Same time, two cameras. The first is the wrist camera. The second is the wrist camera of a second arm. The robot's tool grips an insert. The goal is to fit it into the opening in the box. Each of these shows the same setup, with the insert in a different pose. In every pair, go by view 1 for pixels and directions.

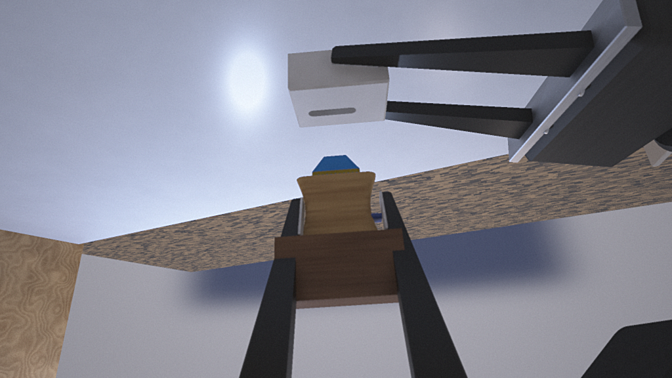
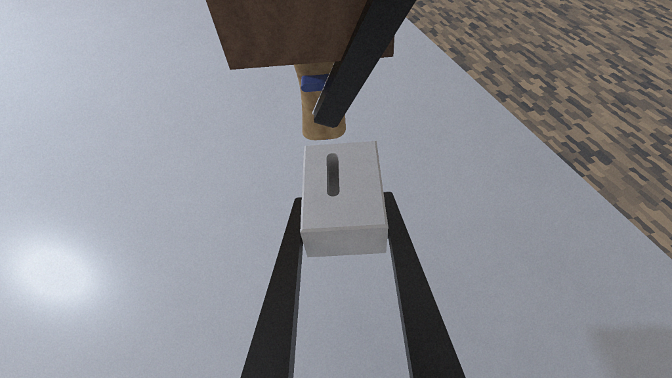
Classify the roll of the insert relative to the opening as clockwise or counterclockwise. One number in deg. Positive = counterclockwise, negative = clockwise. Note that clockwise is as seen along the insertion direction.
0
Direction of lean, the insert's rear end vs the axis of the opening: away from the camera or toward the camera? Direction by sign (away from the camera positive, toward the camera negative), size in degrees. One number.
0
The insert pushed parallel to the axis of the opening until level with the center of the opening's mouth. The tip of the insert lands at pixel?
[332, 112]
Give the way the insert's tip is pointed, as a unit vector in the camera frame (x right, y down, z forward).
[-0.06, -0.92, 0.38]

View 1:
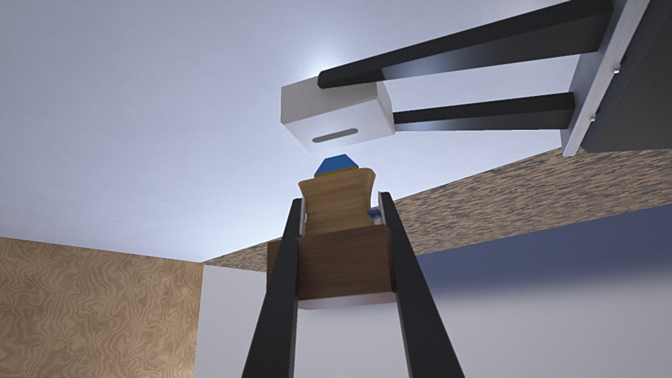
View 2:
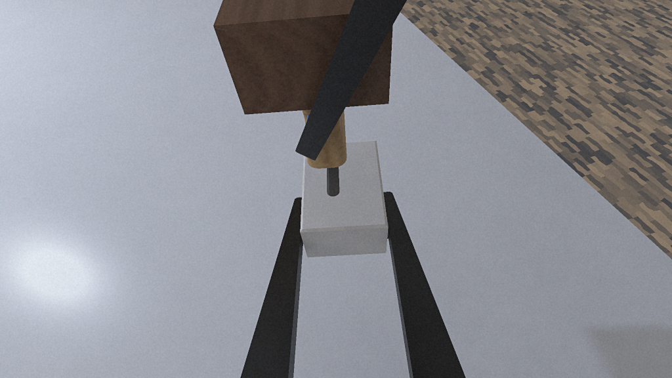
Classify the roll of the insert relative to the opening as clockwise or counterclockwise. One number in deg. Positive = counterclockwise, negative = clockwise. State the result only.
0
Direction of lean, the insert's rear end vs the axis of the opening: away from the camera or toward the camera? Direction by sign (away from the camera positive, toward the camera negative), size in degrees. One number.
0
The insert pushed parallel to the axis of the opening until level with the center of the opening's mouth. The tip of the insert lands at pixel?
[334, 136]
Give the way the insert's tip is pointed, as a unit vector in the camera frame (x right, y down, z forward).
[-0.05, -0.92, 0.40]

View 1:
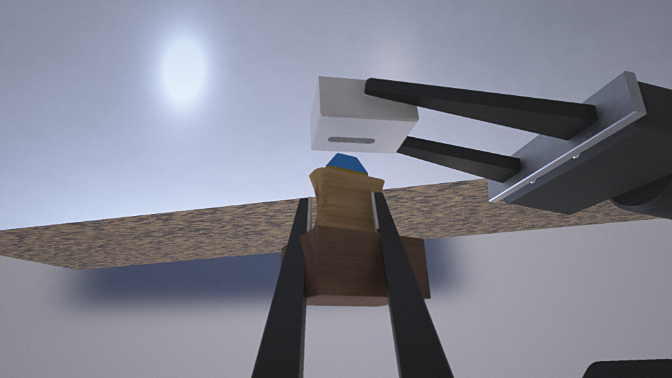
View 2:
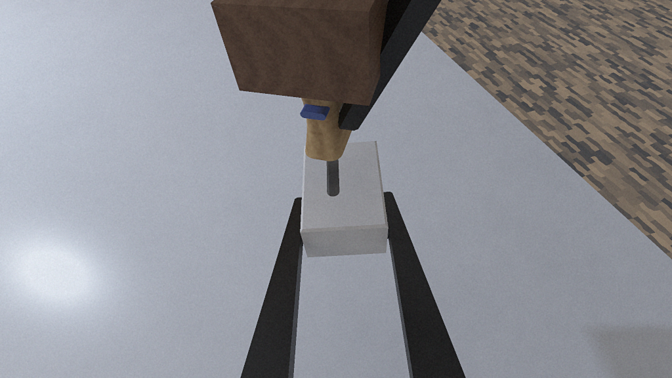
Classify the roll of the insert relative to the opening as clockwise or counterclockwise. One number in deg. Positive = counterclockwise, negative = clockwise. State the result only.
-18
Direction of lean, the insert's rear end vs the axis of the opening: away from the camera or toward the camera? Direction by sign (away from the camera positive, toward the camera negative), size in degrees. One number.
-1
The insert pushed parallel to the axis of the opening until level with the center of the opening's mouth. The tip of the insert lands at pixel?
[345, 137]
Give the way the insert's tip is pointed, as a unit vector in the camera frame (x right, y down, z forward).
[-0.02, -0.92, 0.39]

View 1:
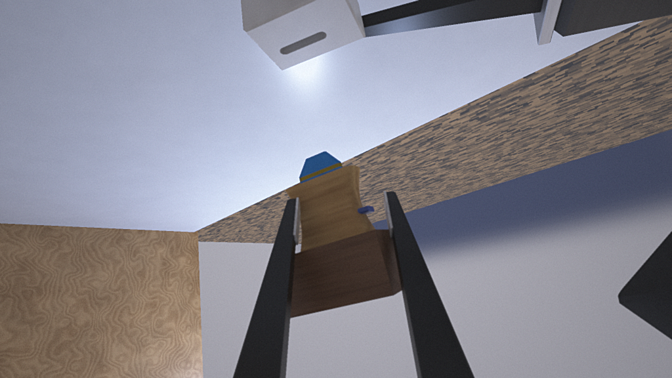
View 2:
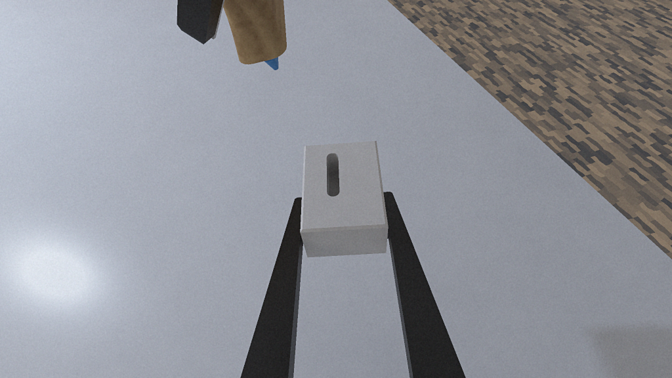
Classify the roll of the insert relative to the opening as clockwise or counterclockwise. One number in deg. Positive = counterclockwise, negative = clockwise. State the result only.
5
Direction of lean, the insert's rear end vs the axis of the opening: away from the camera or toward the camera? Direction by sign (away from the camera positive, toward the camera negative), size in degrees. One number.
5
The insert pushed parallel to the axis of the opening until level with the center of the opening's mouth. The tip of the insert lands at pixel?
[302, 65]
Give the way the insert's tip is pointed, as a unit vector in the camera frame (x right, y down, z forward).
[-0.25, -0.94, 0.22]
